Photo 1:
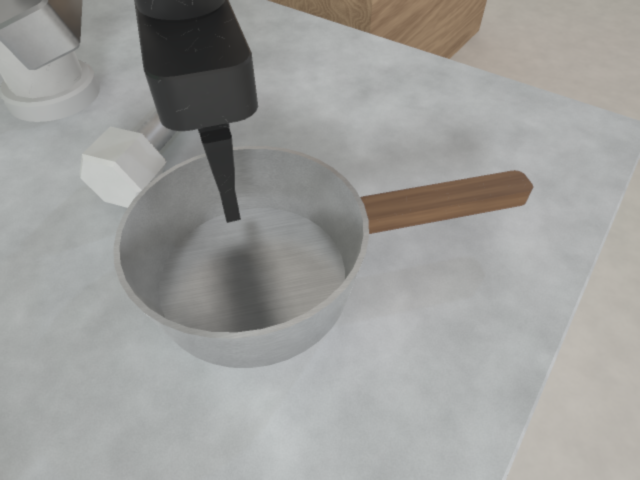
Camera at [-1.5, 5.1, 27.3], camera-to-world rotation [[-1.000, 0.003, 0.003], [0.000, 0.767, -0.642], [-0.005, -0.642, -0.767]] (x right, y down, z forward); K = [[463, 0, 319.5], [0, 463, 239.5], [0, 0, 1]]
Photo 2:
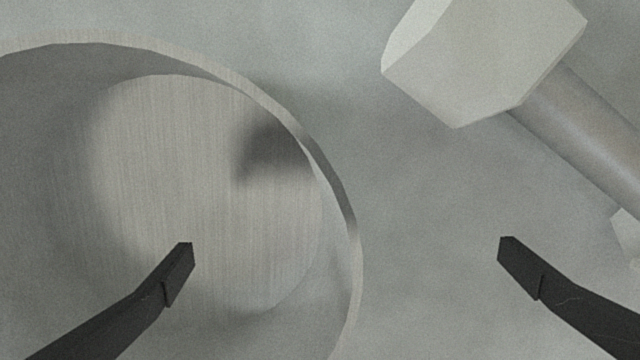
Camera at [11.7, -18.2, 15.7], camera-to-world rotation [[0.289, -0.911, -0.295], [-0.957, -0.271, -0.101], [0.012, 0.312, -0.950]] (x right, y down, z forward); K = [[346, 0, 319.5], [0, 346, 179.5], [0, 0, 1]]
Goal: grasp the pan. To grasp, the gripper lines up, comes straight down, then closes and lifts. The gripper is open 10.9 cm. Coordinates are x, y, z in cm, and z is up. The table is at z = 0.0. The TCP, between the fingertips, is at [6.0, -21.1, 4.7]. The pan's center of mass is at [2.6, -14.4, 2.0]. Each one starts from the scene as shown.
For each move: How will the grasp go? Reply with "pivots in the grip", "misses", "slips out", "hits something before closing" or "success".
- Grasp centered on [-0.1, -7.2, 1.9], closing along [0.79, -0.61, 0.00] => pivots in the grip
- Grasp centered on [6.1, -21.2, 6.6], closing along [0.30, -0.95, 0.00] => misses
